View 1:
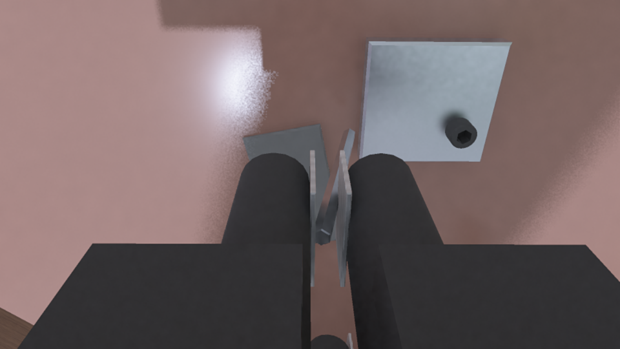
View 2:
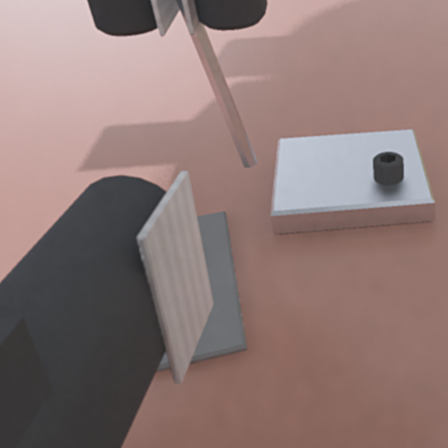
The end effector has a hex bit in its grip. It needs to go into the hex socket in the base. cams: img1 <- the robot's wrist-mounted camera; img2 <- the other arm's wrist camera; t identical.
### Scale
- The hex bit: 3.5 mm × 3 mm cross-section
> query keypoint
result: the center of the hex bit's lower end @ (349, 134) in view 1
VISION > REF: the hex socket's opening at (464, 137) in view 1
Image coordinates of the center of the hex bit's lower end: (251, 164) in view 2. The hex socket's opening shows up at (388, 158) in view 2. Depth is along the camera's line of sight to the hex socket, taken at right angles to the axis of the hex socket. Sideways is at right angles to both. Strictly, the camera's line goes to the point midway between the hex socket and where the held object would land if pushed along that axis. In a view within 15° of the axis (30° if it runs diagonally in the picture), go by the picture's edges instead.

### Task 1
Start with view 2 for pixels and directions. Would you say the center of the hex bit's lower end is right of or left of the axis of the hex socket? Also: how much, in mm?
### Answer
32.1 mm left
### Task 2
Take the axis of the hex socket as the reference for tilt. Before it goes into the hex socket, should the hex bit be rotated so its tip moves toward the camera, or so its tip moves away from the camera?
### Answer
It should be rotated so its tip moves away from the camera.
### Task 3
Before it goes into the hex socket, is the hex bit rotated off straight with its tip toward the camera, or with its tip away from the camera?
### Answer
It's rotated with its tip toward the camera.
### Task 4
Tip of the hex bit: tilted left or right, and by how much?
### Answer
Right by 11°
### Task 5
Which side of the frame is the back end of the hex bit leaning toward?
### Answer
Left
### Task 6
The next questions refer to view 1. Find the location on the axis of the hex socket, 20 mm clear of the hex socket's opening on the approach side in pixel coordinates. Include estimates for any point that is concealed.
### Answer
(493, 173)
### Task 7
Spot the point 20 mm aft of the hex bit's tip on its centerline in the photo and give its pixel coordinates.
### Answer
(340, 164)
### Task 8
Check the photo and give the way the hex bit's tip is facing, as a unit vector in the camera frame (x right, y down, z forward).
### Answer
[0.18, -0.45, 0.88]
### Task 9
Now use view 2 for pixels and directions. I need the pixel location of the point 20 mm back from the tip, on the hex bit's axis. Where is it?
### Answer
(219, 85)
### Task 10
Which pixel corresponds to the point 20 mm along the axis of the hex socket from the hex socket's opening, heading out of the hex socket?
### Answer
(385, 79)
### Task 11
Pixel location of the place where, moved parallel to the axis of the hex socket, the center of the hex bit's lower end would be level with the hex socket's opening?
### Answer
(251, 166)
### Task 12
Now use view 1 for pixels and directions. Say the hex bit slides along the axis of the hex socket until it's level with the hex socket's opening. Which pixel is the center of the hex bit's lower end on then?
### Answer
(349, 133)
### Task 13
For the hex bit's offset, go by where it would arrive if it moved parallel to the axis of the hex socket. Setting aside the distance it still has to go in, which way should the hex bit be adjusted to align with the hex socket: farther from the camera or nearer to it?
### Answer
Farther
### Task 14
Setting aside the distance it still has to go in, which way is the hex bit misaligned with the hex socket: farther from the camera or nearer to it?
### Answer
Nearer
